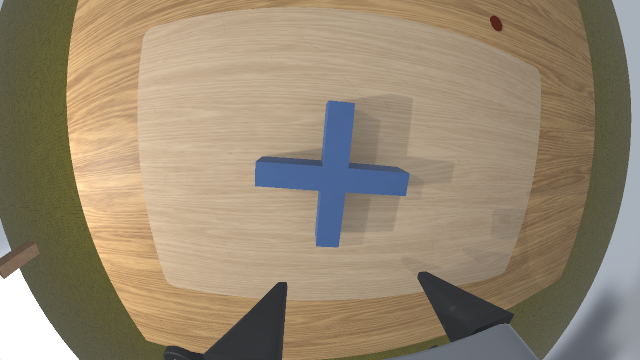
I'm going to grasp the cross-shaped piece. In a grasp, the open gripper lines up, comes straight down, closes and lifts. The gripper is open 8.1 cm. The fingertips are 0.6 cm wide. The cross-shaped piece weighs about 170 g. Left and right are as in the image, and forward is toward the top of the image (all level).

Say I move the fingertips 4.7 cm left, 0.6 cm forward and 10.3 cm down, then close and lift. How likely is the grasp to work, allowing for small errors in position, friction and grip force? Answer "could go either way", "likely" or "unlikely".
unlikely

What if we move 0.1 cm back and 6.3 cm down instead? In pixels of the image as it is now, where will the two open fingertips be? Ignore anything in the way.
(292, 236) and (387, 232)

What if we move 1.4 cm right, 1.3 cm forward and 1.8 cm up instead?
(310, 287) and (454, 270)

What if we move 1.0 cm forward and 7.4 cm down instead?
(293, 219) and (385, 216)

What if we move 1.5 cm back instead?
(288, 302) and (413, 292)

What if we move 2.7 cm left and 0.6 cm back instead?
(244, 290) and (376, 287)

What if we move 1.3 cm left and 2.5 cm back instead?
(270, 313) and (392, 306)

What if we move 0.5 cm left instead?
(278, 285) and (410, 276)

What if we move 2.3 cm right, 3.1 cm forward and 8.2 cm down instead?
(319, 193) and (407, 190)
